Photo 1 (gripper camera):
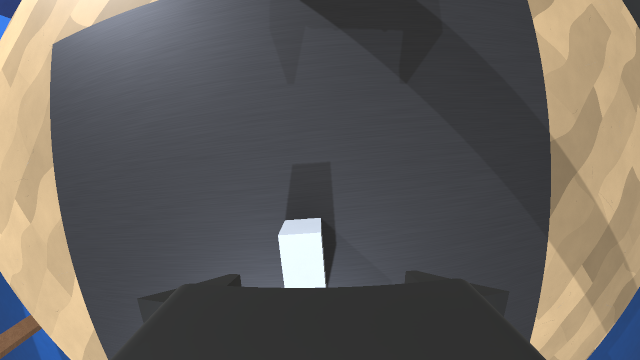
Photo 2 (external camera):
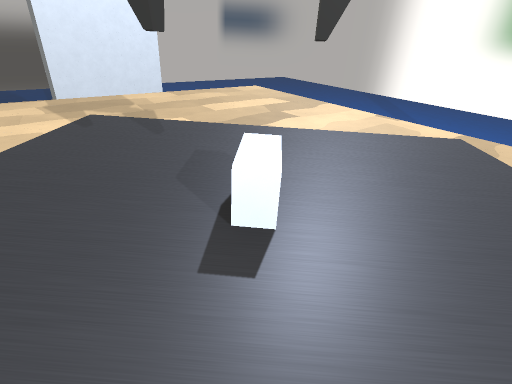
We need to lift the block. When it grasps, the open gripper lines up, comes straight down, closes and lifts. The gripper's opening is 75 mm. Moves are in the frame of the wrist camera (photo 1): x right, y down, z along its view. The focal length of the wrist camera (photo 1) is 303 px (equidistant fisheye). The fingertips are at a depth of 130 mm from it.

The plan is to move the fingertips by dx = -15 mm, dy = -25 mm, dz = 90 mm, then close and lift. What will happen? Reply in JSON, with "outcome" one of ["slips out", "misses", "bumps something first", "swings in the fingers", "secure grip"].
{"outcome": "secure grip"}

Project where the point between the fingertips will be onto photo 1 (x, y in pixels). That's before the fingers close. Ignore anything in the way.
(301, 211)

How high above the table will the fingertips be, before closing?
11 mm

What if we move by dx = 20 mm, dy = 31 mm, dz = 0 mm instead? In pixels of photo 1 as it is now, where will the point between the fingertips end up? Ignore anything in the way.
(363, 344)

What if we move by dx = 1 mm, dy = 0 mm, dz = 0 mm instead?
(326, 287)

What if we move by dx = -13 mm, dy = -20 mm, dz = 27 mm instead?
(297, 233)

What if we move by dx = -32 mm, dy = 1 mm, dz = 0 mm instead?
(252, 287)
